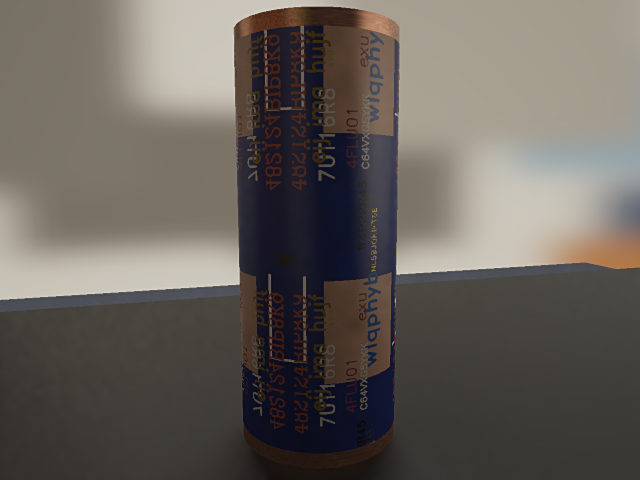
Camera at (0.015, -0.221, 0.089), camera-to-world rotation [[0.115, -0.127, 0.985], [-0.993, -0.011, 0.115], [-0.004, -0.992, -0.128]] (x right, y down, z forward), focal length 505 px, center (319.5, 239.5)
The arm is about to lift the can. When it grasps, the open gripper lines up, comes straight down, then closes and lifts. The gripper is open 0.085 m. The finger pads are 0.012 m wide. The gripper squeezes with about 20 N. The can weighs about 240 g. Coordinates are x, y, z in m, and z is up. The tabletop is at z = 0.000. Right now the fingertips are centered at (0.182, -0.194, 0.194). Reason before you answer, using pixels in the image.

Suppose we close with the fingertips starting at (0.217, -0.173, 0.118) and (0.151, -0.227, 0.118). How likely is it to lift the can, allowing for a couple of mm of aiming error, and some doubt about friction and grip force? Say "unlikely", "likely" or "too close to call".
Open fingertips: (259, 101) and (404, 61)
Their height above the table: 0.118 m
Way in: clear.
The fingers overlap it by 0.016 m from their tips.
Width at the pads: 0.052 m
Once gripped, the pads press on it head-on.
Weight: about 240 g
Center of mass: (317, 239), 0.001 m horizontally from the middle of where it's gripped
The pads can hold that.
Answer: likely
